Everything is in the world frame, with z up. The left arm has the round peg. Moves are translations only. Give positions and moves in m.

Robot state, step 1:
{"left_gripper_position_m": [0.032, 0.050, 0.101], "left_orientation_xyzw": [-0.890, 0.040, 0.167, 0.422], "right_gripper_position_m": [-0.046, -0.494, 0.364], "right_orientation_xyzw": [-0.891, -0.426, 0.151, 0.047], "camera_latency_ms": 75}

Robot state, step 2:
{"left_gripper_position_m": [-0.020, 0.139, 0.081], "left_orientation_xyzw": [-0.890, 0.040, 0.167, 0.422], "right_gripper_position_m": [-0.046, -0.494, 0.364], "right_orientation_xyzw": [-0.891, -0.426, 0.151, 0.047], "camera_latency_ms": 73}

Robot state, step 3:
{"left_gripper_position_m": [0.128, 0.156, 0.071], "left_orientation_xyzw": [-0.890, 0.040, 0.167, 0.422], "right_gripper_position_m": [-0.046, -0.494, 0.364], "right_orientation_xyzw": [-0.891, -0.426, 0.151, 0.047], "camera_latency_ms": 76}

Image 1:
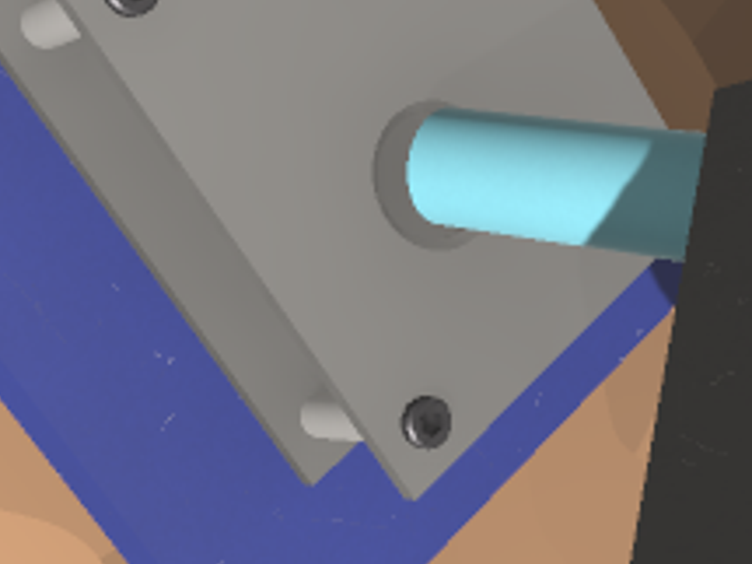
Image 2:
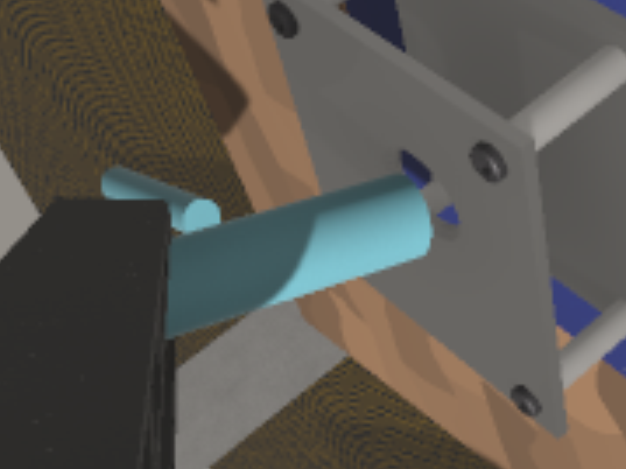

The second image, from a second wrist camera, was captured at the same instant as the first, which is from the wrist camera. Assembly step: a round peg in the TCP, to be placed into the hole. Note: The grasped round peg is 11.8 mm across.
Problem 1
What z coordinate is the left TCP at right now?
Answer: 0.071 m
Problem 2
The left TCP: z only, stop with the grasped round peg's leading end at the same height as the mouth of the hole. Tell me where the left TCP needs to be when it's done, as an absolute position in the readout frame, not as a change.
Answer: [0.128, 0.156, 0.068]
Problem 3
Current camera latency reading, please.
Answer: 76 ms
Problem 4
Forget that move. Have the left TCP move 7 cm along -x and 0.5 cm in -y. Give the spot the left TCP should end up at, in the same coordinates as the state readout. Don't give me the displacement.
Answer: [0.058, 0.151, 0.071]
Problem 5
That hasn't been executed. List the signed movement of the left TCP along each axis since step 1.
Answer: [0.096, 0.106, -0.030]
